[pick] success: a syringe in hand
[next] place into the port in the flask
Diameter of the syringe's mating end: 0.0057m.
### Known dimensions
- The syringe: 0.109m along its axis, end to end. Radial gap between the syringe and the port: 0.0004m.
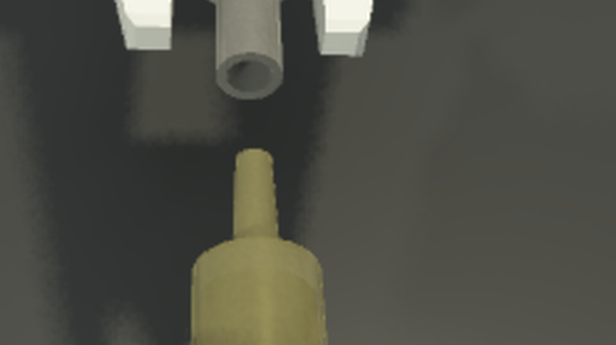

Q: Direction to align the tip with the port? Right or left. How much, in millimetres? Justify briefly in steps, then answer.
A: Tip at x=253, y=160, port at x=249, y=76
Gap along the axis ≈ 17.2 mm
Pushed straight in, it lands at x=251, y=64
Its miss has a component of 1.9 px right
Scale that way ≈ 7.21 px/mm
Offset = 1.9 / 7.21 = 0.3 mm
So: 0.3 mm left
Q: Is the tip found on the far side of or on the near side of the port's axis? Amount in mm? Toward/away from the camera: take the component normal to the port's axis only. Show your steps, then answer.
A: Tip at x=253, y=160, port at x=249, y=76
Gap along the axis ≈ 17.2 mm
Pushed straight in, it lands at x=251, y=64
Its miss has a component of 11.6 px to the near side
Scale that way ≈ 5.07 px/mm
Offset = 11.6 / 5.07 = 2.3 mm
So: 2.3 mm to the near side
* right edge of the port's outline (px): x=272, y=75
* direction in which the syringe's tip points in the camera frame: [-0.02, -0.73, 0.68]
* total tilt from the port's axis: 0 degrees
